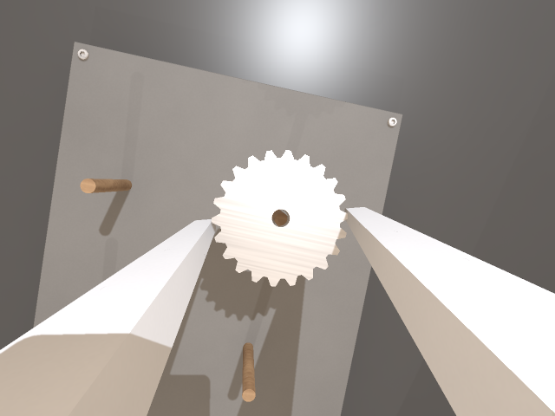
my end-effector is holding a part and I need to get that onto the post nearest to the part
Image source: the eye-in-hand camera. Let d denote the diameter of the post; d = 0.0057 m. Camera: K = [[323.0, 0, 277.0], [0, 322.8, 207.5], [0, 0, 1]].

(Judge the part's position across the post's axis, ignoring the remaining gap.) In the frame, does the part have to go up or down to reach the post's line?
It has to go down in the frame.
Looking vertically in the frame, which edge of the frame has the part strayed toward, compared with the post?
The top edge
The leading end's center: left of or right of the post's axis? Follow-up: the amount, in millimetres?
2.3 mm left
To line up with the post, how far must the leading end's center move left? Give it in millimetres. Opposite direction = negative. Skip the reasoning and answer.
-2.3
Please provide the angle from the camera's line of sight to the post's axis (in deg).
9
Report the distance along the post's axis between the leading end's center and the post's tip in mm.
Unclear when looking along the axis: about 9 to 24 mm. A side view would settle it.
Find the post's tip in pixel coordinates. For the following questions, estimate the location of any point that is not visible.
[281, 220]
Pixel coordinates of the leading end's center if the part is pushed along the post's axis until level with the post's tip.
[276, 214]
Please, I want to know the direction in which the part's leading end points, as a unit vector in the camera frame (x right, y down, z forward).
[-0.06, 0.01, 1.00]
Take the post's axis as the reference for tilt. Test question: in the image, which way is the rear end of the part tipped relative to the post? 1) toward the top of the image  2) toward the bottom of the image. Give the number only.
1
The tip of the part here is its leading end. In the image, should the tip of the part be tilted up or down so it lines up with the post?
up
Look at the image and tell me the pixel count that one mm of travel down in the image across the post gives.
2.4
